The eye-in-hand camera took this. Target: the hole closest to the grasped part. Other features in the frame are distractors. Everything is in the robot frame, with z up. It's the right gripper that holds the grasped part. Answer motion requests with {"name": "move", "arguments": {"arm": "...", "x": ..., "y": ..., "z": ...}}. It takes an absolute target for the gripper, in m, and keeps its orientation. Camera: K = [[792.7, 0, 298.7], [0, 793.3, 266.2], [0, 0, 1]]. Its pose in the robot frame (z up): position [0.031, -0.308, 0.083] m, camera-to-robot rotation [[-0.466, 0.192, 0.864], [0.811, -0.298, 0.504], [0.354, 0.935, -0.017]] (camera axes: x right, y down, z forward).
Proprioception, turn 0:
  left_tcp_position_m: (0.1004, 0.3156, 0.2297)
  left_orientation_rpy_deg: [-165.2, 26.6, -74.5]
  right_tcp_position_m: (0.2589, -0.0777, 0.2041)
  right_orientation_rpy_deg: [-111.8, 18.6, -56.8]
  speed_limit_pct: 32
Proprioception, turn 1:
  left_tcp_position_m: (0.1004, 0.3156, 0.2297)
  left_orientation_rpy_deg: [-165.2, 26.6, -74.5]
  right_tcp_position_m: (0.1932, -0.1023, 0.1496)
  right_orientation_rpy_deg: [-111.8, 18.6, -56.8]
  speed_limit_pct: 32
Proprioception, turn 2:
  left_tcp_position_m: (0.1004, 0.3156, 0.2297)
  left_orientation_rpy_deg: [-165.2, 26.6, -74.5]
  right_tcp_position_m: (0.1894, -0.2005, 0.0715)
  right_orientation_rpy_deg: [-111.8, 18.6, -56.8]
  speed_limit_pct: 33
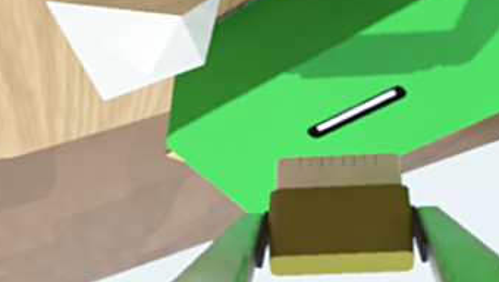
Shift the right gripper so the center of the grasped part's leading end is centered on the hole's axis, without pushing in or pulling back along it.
{"name": "move", "arguments": {"arm": "right", "x": 0.1947, "y": -0.1931, "z": 0.0786}}

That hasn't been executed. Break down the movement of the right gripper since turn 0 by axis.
(-0.0695, -0.1228, -0.1326)

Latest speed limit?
33%

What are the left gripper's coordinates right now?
(0.1004, 0.3156, 0.2297)
